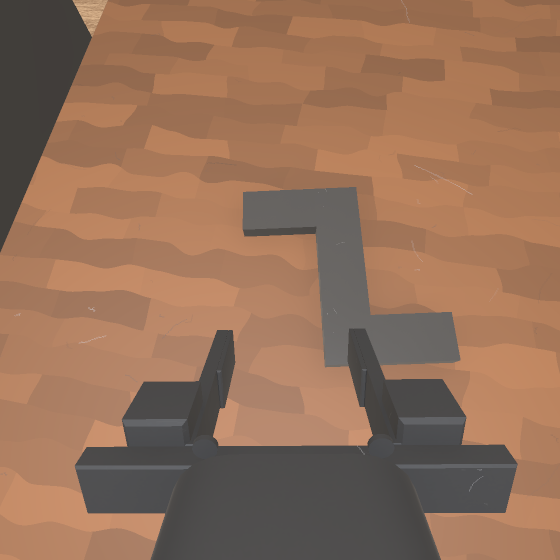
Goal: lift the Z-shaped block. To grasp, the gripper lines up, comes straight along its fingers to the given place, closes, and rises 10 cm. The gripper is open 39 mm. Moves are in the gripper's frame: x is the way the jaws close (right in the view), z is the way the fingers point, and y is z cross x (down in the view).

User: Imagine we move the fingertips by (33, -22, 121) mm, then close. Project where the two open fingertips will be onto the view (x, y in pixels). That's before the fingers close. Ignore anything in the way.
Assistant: (310, 214) and (374, 212)

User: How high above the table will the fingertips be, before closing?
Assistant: 36 mm

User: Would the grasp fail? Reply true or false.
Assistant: true

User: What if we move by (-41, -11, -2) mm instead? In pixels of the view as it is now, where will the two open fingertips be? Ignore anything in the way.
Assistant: (107, 321) and (224, 320)

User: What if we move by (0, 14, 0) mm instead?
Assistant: (236, 380) and (346, 379)

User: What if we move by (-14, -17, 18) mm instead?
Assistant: (200, 283) and (305, 281)

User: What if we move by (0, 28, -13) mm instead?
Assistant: (234, 439) and (350, 438)
